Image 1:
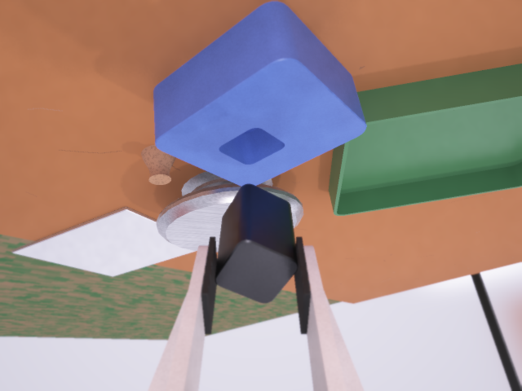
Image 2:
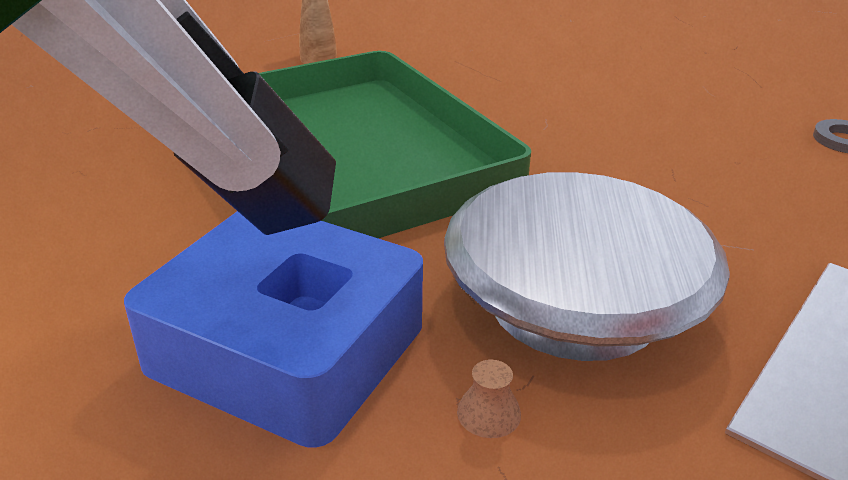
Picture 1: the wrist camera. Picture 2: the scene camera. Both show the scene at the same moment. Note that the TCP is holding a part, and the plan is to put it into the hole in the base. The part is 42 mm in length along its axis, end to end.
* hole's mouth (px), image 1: [252, 147]
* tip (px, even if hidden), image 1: [256, 212]
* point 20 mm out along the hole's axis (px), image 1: [257, 182]
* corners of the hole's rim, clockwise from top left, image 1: [215, 149], [256, 125], [288, 145], [248, 166]
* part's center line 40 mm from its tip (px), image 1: [256, 271]
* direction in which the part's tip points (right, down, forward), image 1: [0.00, -0.53, 0.84]
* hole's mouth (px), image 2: [305, 280]
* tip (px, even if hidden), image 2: [299, 196]
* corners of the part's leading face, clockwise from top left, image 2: [273, 175], [336, 156], [328, 219], [261, 236]
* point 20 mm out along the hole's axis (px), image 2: [301, 232]
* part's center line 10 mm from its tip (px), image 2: [281, 178]
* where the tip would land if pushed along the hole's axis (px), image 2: [307, 285]
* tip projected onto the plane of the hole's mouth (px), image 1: [246, 147]
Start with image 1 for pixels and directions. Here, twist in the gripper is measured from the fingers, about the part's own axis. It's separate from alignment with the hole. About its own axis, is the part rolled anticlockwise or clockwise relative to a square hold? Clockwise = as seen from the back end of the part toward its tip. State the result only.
clockwise
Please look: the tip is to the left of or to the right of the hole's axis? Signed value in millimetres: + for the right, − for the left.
-2.7
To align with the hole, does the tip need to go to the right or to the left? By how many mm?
right, 2.7 mm
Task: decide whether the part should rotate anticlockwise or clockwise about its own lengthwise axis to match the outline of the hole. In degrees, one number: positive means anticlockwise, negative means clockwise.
-20
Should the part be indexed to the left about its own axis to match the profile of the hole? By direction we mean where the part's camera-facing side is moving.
no
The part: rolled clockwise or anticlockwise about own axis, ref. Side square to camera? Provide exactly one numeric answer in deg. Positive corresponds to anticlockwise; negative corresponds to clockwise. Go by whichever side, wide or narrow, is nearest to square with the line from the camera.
-29
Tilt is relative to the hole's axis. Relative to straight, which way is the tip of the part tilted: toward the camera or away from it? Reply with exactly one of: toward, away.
away
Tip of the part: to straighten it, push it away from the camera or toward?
Toward
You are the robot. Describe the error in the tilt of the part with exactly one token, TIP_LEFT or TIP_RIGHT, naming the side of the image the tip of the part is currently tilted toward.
TIP_RIGHT
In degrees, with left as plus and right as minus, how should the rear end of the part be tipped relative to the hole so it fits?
-4°
